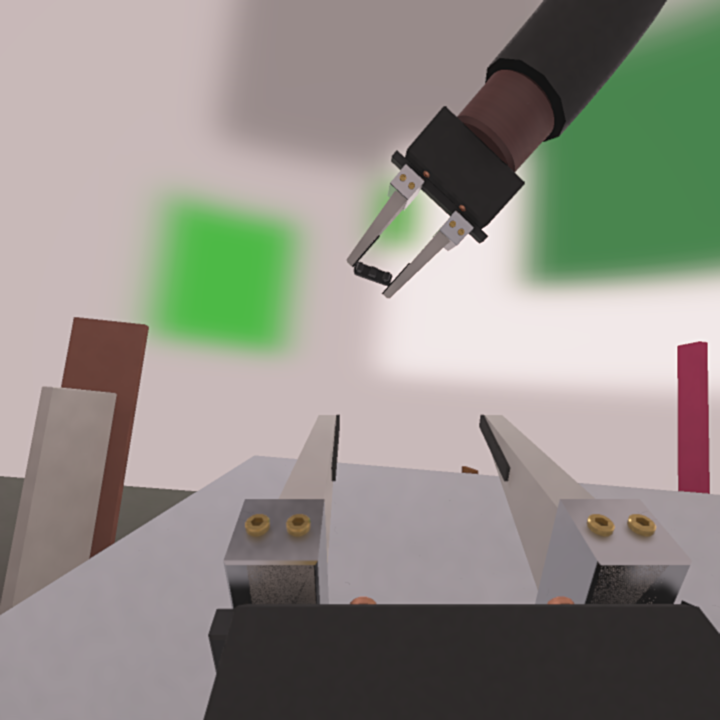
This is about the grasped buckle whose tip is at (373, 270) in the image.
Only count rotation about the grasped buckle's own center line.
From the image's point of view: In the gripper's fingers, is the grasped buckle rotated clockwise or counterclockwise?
Counterclockwise

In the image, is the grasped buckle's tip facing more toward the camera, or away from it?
Toward
